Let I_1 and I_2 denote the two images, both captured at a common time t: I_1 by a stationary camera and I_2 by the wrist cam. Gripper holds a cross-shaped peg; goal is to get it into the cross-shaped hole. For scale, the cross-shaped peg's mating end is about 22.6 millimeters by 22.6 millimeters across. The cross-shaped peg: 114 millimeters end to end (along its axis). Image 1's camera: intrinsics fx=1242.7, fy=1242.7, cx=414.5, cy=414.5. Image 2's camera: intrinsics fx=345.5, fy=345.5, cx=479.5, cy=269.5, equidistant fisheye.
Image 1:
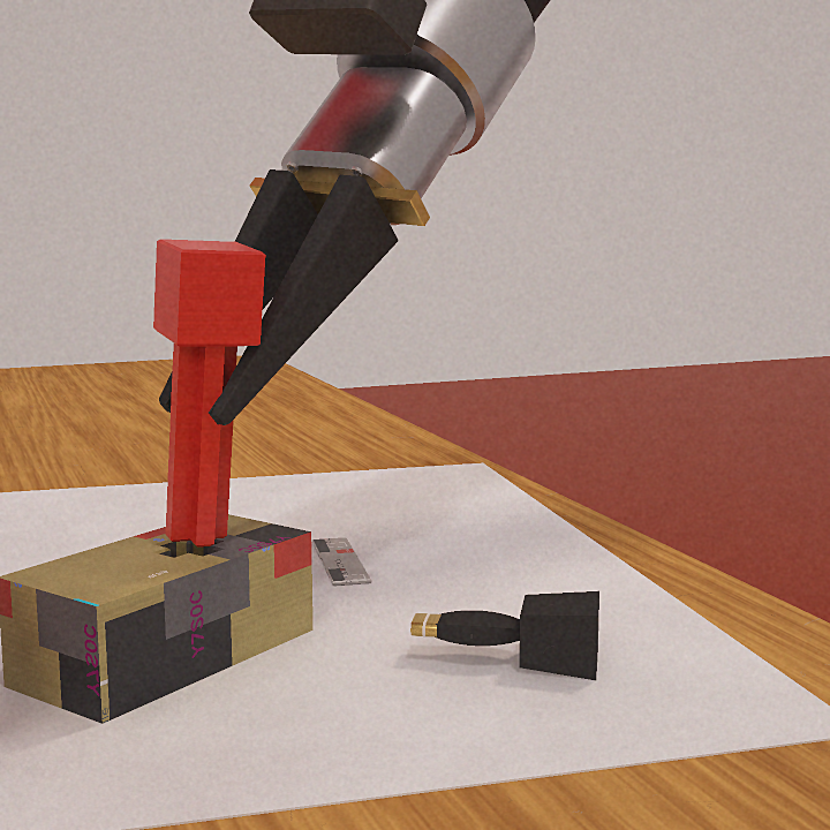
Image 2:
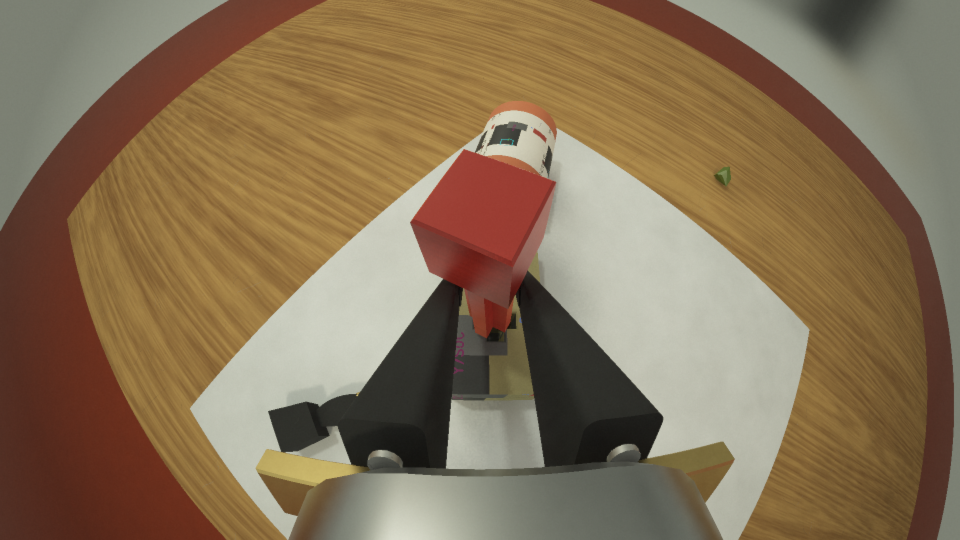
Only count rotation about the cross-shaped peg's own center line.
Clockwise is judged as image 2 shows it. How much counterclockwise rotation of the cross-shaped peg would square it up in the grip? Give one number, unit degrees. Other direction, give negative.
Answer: +27
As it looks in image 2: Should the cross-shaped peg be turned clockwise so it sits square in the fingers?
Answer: No
